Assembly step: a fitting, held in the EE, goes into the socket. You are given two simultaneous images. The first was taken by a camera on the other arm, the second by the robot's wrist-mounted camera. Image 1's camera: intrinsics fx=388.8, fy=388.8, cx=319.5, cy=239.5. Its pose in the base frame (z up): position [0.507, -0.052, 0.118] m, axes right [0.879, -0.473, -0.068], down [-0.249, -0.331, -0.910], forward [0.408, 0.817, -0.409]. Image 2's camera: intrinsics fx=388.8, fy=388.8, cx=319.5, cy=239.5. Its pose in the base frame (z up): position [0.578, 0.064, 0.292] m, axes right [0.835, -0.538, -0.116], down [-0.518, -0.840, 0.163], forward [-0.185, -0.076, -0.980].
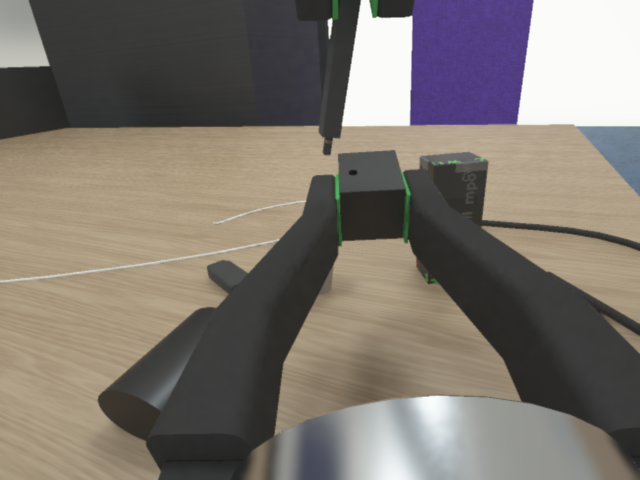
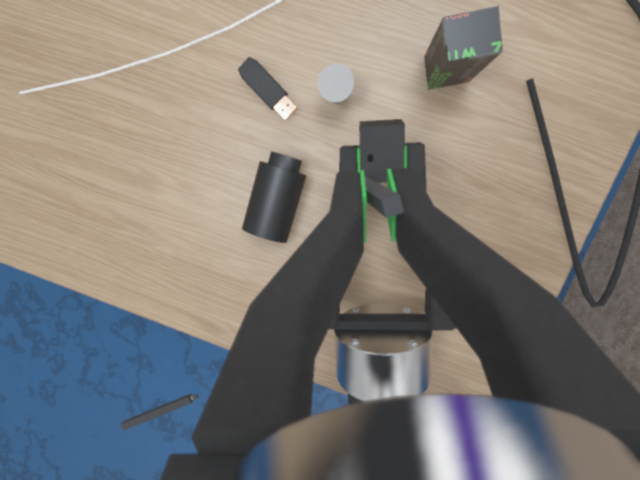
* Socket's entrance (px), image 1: [353, 172]
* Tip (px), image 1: [326, 153]
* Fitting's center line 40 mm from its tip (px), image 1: [344, 21]
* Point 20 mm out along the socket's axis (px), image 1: [351, 121]
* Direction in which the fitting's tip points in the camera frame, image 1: [-0.12, 0.85, 0.51]
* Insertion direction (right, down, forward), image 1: [0.08, 0.77, 0.63]
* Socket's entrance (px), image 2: [370, 158]
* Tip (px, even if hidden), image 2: [352, 179]
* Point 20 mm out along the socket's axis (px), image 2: [370, 167]
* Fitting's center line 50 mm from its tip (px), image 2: [374, 193]
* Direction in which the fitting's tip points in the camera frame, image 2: [-0.09, -0.26, 0.96]
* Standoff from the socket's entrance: 12.3 mm
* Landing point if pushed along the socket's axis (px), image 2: [353, 173]
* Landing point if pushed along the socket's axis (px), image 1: [328, 184]
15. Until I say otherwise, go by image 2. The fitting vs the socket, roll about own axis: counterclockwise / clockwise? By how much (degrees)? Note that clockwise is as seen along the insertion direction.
Hard to tell from this view: probably between 15° clockwise and 18° counterclockwise. A closer look or another angle would help.
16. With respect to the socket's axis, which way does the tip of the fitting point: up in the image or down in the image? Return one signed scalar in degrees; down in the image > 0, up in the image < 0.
9
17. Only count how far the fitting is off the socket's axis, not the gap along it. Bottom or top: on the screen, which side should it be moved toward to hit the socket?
top
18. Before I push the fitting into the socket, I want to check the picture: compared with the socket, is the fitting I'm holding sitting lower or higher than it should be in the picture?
lower
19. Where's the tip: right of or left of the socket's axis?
Left
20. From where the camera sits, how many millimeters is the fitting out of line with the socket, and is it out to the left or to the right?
8.6 mm, to the left
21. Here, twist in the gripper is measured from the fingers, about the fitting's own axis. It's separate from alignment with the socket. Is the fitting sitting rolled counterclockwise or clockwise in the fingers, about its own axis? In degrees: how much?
Hard to tell from this view: probably between 7° counterclockwise and 40° counterclockwise. A closer look or another angle would help.
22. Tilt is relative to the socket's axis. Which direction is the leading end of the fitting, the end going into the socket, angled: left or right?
left
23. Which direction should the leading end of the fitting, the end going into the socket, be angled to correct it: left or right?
right
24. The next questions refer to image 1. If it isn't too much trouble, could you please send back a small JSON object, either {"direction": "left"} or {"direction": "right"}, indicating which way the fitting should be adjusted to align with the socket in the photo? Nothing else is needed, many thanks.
{"direction": "right"}
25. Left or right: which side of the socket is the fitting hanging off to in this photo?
left
